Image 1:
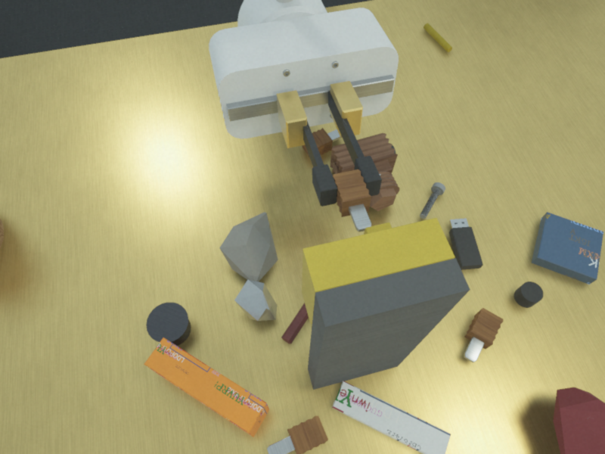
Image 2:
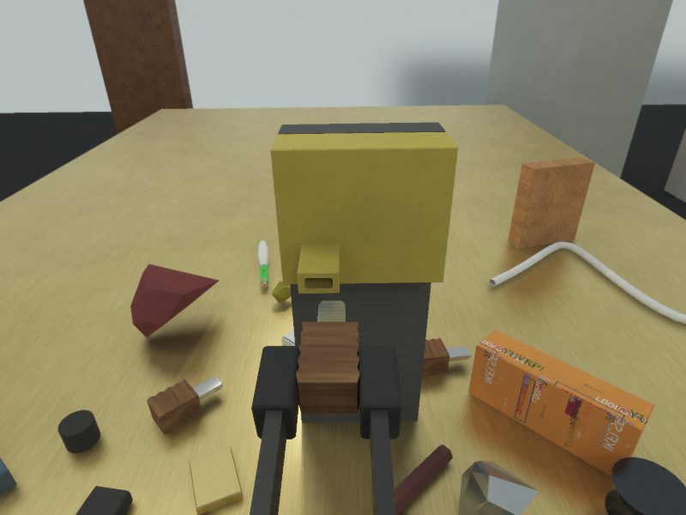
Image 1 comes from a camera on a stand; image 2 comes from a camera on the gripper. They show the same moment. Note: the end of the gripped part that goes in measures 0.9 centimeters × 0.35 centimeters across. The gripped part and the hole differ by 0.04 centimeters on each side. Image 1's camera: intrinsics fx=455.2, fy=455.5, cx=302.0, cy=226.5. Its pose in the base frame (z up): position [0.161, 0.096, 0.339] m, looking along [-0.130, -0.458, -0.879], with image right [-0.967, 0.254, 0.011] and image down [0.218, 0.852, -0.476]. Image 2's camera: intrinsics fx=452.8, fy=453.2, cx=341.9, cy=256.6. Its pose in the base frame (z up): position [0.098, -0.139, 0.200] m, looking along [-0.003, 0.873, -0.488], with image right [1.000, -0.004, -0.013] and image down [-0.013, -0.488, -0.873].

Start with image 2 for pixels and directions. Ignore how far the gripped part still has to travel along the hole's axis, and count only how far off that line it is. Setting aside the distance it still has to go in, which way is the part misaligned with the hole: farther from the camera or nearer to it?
Farther

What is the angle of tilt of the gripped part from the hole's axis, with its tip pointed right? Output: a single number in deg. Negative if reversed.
0

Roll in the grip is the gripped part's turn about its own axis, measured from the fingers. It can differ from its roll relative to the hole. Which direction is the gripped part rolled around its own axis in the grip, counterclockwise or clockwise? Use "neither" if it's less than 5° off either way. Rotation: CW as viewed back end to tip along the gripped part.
neither

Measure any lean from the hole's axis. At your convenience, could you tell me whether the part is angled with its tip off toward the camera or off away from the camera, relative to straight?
Toward

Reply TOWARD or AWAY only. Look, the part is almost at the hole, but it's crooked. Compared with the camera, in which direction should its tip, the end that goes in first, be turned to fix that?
AWAY
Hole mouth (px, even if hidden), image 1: [376, 228]
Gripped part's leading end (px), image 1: [364, 229]
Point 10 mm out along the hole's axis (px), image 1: [370, 213]
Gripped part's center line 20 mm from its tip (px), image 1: [354, 202]
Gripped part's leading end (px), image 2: [332, 303]
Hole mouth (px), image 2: [318, 283]
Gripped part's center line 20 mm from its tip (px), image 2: [330, 347]
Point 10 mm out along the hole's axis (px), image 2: [317, 300]
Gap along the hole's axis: 4 mm
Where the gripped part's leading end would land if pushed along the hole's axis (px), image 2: [332, 297]
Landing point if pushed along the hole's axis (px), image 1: [366, 235]

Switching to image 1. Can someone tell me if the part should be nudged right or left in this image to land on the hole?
It should be nudged right.

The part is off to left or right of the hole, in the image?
Left
